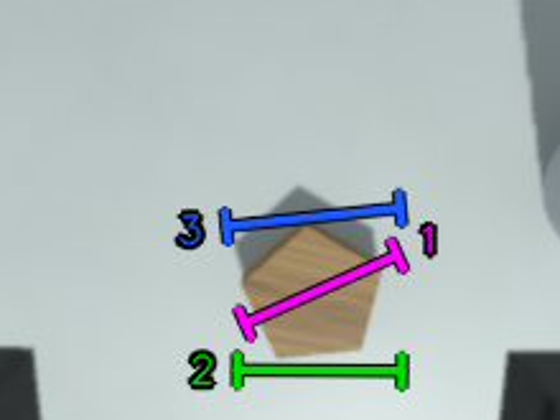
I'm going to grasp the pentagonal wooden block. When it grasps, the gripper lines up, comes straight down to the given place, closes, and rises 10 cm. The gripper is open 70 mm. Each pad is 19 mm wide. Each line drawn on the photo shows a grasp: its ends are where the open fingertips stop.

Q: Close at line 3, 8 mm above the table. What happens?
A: It slips out as the fingers close.
